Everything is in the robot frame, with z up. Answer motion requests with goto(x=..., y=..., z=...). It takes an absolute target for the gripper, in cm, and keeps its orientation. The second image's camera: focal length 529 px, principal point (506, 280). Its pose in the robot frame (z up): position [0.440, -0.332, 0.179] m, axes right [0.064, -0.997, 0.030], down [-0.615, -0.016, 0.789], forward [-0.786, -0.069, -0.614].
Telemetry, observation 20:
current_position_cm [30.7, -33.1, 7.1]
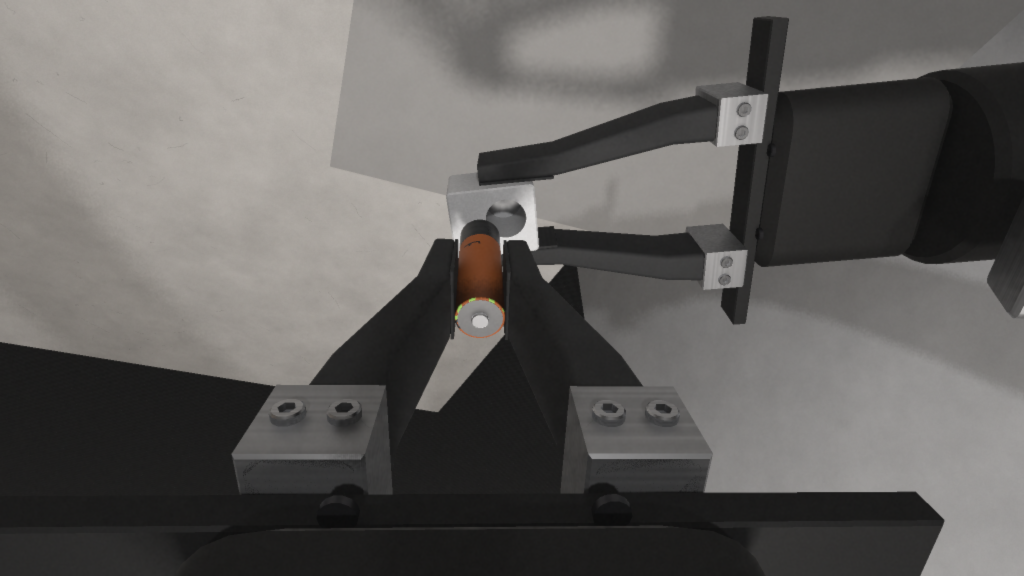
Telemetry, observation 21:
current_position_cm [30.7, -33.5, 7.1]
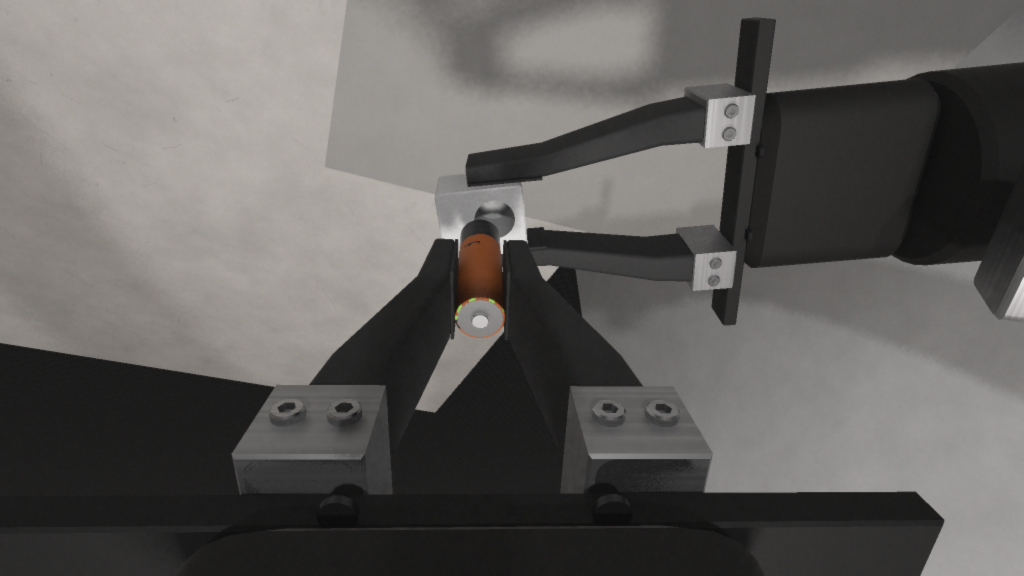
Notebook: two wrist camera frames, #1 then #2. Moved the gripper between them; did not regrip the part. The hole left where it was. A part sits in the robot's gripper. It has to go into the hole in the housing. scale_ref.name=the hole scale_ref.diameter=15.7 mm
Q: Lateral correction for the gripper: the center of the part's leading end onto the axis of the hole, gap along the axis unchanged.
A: goto(x=30.8, y=-34.1, z=7.1)
